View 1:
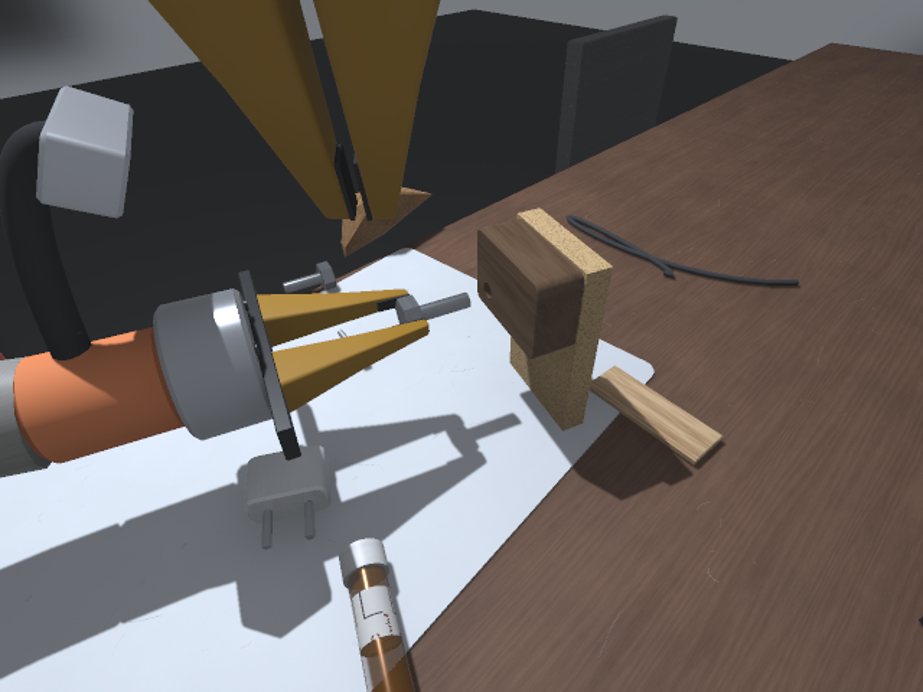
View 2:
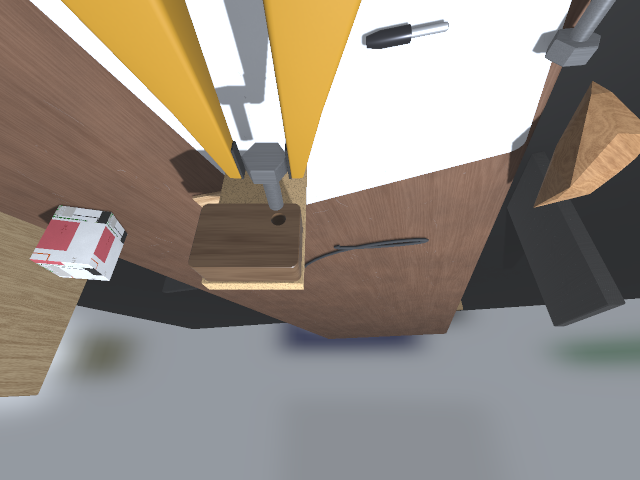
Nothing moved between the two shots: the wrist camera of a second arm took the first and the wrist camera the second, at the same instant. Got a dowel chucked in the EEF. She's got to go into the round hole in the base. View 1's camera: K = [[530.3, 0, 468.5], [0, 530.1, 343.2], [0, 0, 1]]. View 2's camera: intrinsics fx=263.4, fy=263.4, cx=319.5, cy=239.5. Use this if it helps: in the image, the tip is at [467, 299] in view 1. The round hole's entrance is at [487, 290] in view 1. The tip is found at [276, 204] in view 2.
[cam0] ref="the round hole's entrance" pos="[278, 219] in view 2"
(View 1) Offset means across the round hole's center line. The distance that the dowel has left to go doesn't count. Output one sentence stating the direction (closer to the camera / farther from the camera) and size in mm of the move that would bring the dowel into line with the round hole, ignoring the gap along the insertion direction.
Move it 1.7 mm closer to the camera.
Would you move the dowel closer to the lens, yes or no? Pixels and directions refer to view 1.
Yes
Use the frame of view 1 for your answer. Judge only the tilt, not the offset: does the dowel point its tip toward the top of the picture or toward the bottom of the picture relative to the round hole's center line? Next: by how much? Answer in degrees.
1 deg up
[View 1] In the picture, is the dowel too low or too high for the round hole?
It's too low in the picture.
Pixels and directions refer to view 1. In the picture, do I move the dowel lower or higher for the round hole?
Move it higher in the picture.
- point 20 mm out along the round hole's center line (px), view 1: [452, 300]
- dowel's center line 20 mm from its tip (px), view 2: [270, 180]
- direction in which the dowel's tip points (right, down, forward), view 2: [0.00, 0.48, 0.88]
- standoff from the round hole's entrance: 11.5 mm
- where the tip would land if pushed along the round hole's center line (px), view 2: [279, 215]
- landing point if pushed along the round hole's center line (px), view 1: [487, 294]
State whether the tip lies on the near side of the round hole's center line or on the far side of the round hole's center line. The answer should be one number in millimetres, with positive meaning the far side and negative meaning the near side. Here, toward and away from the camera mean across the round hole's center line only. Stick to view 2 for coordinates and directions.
2.4
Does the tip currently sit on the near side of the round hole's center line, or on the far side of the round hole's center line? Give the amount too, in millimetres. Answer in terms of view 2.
2.4 mm to the far side
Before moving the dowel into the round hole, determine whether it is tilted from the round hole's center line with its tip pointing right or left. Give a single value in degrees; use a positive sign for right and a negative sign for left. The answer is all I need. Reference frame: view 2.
0
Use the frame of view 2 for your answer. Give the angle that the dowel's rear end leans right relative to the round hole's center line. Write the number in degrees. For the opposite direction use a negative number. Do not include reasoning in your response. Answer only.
0
